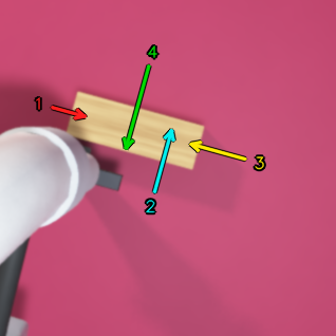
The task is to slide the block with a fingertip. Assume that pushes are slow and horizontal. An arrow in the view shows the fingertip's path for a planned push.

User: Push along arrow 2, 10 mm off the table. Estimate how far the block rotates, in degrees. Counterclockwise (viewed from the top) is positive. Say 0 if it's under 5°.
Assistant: 30
